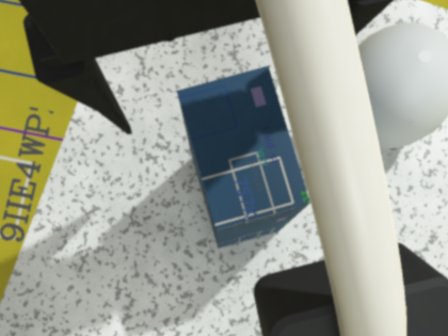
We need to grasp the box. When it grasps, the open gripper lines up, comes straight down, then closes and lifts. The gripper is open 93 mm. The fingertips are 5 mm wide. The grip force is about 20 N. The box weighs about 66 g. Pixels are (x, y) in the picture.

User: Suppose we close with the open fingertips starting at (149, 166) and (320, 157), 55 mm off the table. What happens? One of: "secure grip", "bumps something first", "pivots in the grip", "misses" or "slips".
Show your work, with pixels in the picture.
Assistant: Way in: clear.
The fingers overlap it by 39 mm from their tips.
Width at the pads: 45 mm
Once gripped, the pads press on it about 10° from head-on.
Weight: about 66 g
Center of mass: (238, 175), 5 mm horizontally from the middle of where it's gripped
The pads can hold that.
Answer: secure grip
